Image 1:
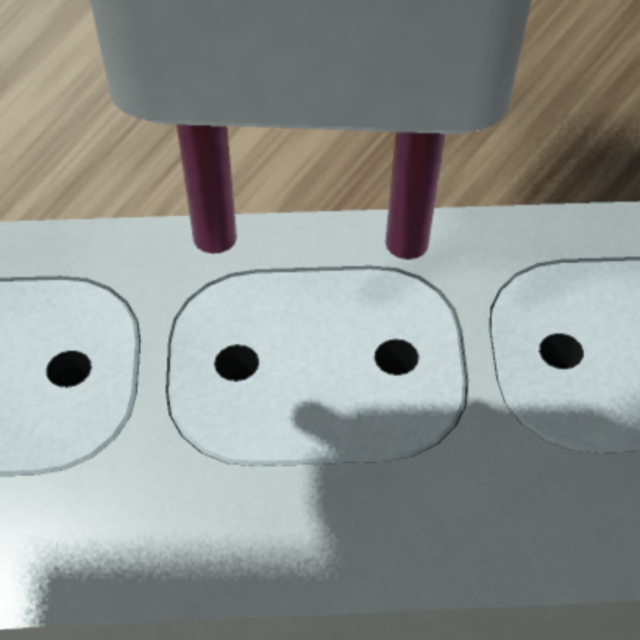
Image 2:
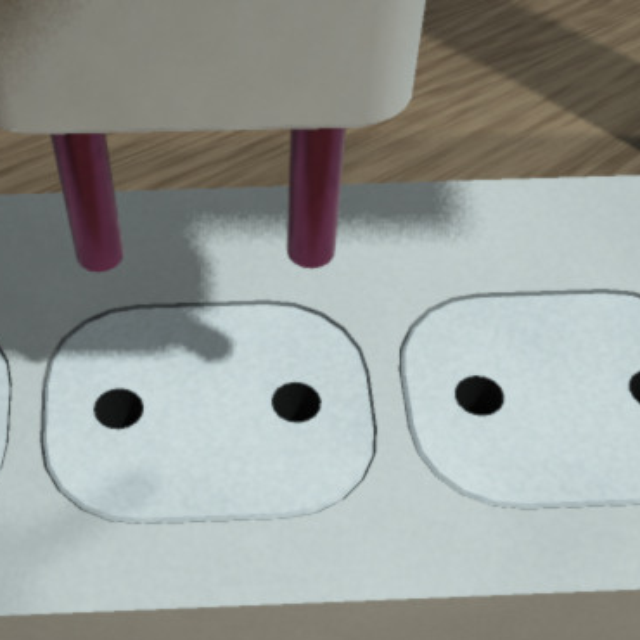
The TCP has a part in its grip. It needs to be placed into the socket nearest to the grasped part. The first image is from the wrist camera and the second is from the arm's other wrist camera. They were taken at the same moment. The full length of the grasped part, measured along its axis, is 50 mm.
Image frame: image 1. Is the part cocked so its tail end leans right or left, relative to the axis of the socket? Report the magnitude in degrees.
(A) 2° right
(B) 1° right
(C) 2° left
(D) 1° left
A
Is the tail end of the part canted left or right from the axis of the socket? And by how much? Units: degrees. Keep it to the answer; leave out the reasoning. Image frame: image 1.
Right, 2°
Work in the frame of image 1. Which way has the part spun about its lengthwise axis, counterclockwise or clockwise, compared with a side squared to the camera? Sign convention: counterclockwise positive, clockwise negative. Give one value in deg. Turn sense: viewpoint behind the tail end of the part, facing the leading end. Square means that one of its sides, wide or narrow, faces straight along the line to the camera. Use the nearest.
-1
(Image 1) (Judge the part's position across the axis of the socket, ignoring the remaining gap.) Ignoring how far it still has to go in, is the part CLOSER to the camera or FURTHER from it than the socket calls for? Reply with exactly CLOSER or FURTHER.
CLOSER
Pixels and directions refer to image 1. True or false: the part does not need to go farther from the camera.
False
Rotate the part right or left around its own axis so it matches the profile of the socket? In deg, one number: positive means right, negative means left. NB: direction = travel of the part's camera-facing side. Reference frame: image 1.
+3
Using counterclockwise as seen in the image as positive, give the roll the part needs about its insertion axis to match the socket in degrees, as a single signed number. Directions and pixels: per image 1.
3
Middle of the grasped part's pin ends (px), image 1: (311, 243)
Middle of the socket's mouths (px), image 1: (316, 359)
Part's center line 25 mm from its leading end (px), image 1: (312, 18)
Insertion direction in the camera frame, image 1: [-0.01, 0.49, 0.87]
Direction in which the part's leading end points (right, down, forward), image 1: [-0.04, 0.50, 0.87]
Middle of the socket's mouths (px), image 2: (207, 405)
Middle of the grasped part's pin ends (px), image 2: (205, 255)
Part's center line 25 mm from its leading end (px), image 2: (190, 9)
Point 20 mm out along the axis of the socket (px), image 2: (206, 277)
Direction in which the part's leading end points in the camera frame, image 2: [0.03, 0.48, 0.87]
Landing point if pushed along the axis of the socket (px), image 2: (207, 395)
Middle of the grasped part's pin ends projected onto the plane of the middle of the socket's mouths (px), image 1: (317, 368)
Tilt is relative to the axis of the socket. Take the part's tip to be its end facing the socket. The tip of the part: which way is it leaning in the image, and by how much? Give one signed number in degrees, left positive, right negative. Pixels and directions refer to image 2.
-2°
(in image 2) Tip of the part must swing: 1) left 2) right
1
